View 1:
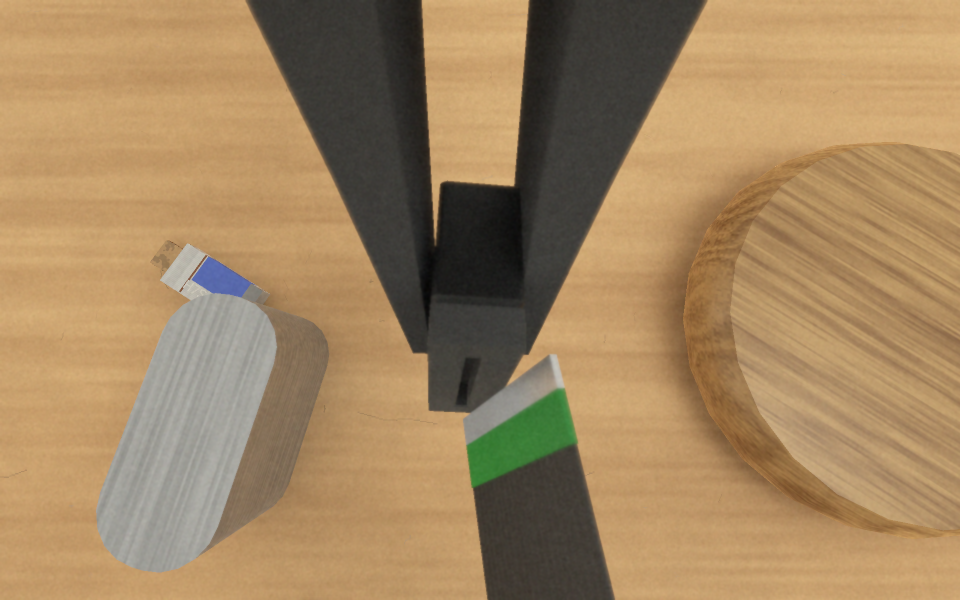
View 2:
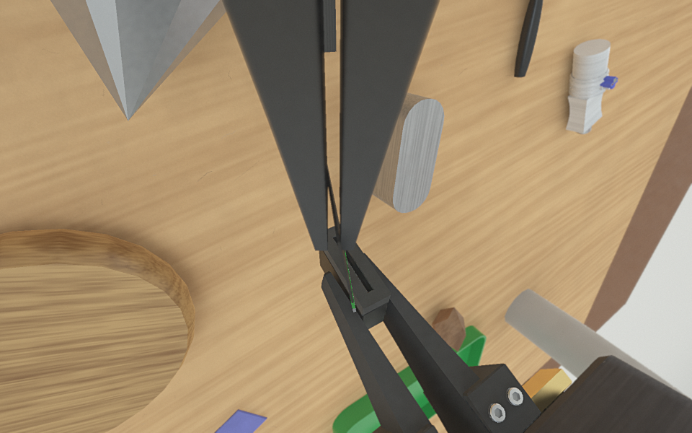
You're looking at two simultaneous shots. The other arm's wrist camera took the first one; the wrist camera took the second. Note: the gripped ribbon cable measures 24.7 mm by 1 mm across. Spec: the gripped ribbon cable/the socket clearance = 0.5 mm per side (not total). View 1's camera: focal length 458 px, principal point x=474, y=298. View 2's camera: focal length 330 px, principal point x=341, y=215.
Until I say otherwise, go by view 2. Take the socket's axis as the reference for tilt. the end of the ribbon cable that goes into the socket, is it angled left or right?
right

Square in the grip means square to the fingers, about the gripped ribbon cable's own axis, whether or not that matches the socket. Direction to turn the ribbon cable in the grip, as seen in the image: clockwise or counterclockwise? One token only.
clockwise

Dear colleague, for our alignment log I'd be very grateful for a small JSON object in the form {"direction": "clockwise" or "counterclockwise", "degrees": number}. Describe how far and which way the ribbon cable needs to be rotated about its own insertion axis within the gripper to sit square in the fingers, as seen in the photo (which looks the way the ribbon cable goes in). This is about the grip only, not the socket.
{"direction": "clockwise", "degrees": 8}

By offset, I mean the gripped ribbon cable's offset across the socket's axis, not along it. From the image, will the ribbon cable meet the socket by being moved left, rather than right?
No

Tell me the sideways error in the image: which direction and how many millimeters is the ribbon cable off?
Left, 1 mm

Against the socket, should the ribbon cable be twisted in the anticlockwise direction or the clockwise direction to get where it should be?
anticlockwise

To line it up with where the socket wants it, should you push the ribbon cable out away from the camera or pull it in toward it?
Push out

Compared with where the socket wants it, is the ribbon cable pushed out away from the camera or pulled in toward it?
Pulled in

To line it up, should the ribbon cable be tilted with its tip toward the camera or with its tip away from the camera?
Tilt it 9° with its tip toward the camera.
